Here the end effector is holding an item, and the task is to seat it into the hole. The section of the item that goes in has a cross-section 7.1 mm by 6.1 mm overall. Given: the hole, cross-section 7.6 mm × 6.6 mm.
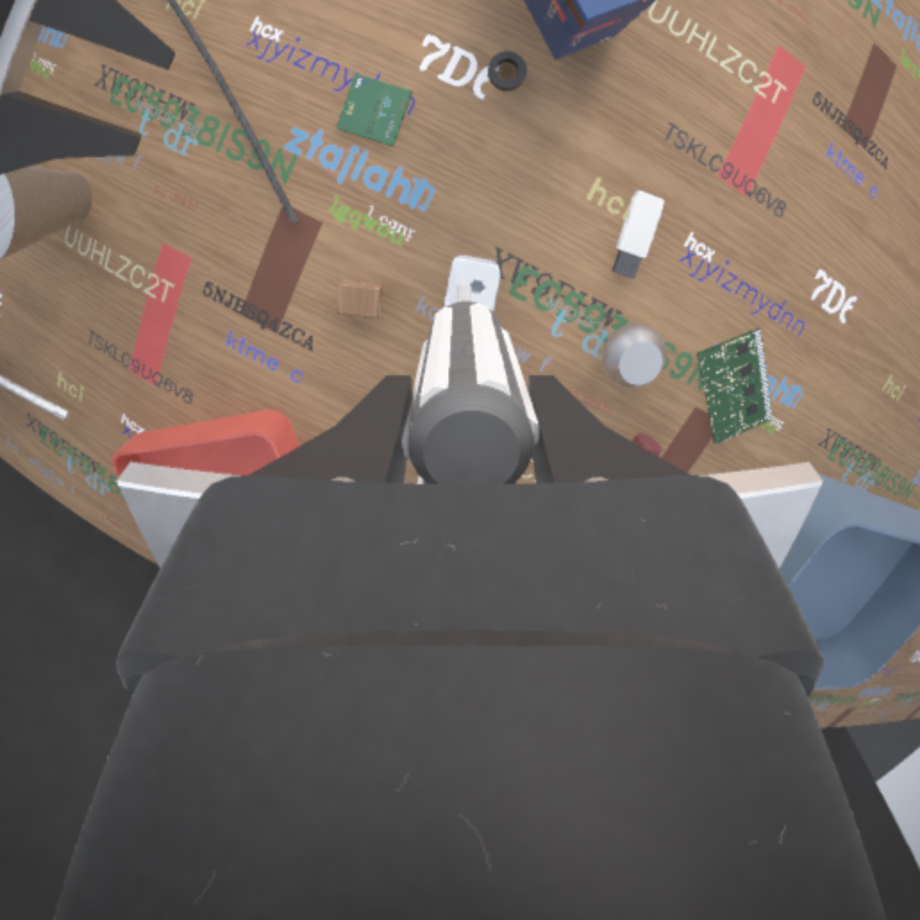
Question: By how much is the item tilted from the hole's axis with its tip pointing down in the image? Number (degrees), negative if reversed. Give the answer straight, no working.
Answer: 2

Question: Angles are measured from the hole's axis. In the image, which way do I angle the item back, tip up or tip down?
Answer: Tip up

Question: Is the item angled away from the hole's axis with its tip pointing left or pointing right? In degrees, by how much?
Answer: Left, 1°

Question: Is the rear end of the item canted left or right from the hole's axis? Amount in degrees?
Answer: Right, 1°

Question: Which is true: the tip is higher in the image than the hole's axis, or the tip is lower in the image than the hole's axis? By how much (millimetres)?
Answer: Higher, 1.3 mm

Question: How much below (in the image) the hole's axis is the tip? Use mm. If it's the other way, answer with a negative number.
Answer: -1.3

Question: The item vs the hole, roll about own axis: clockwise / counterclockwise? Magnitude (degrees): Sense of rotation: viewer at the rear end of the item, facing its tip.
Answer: Unclear from this view: somewhere between 8° clockwise and 22° counterclockwise. I'd look again from closer, or from another side.
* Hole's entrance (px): [477, 287]
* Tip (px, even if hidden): [463, 287]
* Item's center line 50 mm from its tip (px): [464, 310]
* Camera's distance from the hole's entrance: 25.7 cm

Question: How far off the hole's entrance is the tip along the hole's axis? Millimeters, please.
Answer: Hard to tell when looking along the axis: about 0 to 16 mm. A look from the side would help.
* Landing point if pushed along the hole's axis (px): [463, 285]
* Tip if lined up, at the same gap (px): [477, 289]
